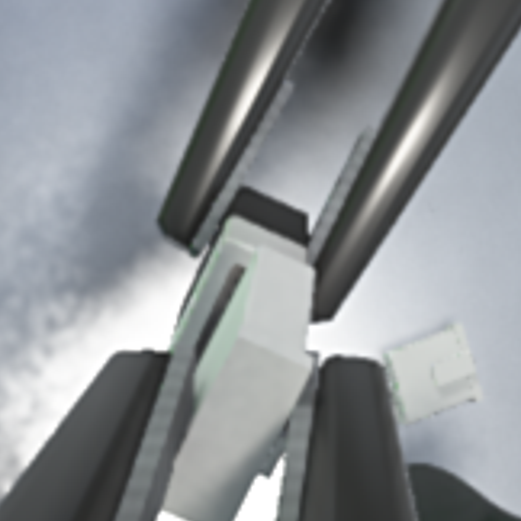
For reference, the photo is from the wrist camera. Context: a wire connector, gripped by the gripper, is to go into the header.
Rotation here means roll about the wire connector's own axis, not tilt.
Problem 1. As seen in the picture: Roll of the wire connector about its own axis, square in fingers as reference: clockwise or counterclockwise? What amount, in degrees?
24° clockwise
